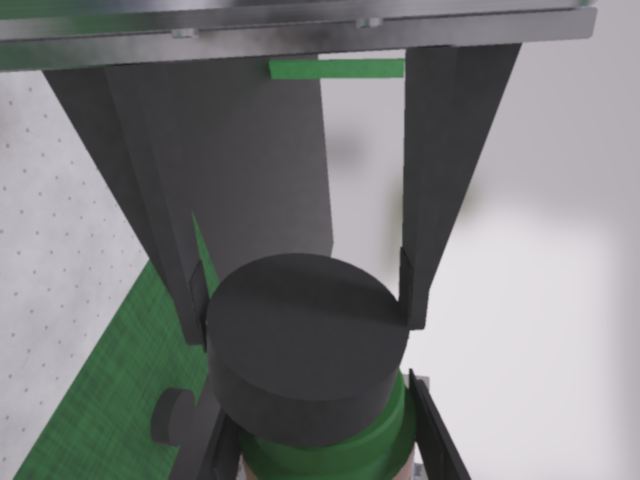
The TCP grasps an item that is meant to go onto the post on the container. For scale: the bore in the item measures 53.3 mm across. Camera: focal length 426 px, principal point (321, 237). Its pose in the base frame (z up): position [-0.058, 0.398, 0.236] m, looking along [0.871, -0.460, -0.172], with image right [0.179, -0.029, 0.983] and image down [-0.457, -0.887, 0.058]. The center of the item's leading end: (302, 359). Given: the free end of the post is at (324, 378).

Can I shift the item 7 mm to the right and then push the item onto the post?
No. Swing the item's back end 10° to the left and 8° away from the viewer, pivoting on its leading end. Then make that move, and push it straight on.
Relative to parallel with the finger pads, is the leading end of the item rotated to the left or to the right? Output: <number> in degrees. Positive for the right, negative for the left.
-10
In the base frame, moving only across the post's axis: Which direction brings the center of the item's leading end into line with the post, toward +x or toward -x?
+x
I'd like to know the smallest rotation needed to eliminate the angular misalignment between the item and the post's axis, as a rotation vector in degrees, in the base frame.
[-11, 0, -5]
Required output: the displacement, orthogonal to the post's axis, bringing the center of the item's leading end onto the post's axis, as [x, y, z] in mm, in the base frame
[1.3, 0.1, 6.4]
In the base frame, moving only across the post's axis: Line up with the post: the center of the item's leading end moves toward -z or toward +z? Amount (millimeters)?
6 mm +z
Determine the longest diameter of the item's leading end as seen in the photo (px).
185
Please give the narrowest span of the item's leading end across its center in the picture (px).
150
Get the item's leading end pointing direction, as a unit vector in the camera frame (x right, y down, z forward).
[-0.13, 0.82, 0.56]
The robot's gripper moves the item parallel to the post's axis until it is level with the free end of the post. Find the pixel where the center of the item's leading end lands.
(304, 379)
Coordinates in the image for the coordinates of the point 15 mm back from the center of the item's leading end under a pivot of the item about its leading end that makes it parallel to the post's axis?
(298, 321)
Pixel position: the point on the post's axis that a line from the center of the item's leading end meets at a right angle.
(322, 358)
